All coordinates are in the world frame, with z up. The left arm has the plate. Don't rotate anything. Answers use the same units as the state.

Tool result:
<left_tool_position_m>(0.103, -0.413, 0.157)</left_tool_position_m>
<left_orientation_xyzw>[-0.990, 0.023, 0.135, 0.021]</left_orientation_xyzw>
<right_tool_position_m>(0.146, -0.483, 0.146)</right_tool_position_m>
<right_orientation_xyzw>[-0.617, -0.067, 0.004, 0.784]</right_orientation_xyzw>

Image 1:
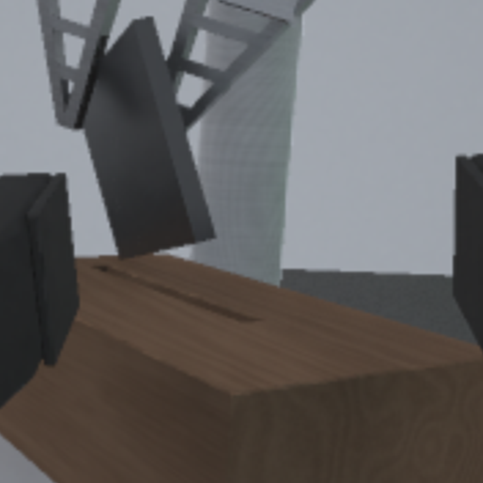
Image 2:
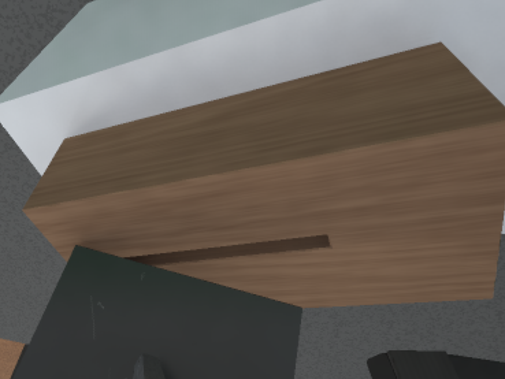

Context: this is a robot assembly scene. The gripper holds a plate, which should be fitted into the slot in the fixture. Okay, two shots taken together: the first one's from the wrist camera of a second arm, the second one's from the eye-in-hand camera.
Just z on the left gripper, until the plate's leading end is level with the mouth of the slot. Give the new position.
(0.103, -0.413, 0.149)
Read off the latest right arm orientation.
[-0.617, -0.067, 0.004, 0.784]
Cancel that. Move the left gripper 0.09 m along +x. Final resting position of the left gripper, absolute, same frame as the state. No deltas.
(0.193, -0.413, 0.157)
